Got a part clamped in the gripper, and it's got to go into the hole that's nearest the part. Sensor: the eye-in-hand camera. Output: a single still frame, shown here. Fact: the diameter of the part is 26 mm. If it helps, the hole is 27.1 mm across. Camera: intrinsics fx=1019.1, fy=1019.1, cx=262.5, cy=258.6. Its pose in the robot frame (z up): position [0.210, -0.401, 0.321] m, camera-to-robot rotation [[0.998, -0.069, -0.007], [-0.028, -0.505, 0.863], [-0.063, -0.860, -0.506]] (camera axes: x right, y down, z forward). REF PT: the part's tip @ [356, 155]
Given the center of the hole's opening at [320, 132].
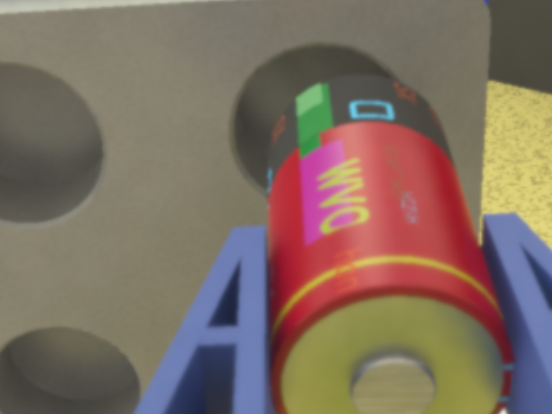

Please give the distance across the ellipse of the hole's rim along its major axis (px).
175
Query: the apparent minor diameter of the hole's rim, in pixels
160
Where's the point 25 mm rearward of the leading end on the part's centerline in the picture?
[371, 251]
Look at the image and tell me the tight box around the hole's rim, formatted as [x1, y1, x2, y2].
[233, 47, 407, 209]
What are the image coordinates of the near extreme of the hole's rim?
[307, 48]
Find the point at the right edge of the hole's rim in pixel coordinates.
[408, 117]
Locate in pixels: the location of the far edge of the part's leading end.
[366, 228]
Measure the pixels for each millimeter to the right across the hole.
6.5
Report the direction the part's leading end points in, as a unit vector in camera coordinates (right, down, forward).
[0.00, -0.57, 0.82]
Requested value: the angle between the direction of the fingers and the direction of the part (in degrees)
0.0
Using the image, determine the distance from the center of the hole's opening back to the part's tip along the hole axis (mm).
9.9
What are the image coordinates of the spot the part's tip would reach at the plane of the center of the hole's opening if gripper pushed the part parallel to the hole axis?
[351, 128]
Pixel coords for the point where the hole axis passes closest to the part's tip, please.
[324, 159]
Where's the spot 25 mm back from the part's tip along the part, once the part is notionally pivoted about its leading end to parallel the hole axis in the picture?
[372, 239]
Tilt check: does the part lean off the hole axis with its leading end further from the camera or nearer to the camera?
Nearer
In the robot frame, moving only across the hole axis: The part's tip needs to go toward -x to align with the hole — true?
Yes
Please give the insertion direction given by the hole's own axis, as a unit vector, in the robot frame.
[0.03, 1.00, 0.00]
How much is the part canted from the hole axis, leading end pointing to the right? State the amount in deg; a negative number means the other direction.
+0.7
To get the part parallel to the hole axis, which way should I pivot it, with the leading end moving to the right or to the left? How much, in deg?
0.7° left
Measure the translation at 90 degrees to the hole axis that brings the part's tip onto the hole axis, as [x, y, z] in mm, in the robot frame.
[-4.7, 0.1, -0.3]
